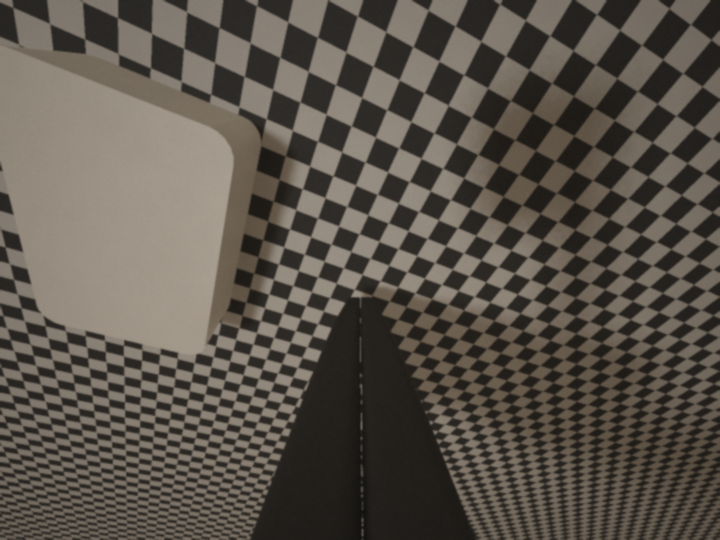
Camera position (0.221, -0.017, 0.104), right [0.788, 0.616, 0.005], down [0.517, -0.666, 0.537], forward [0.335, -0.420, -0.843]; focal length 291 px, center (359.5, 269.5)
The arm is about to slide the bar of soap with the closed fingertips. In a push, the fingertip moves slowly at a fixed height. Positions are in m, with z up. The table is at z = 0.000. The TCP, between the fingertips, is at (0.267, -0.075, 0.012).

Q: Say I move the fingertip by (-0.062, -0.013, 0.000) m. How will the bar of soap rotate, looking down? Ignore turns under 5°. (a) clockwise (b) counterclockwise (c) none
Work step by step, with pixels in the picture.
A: The push goes from (360, 303) to (198, 242).
In the picture, it goes mostly left.
The center of mass is at (147, 227).
The push's line passes through the center of mass.
Pushing left, through the center of mass, slides it with almost no turn.
Answer: c

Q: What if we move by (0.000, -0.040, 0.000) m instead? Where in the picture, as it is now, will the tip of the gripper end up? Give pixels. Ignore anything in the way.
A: (307, 356)

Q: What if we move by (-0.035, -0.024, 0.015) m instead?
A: (241, 324)
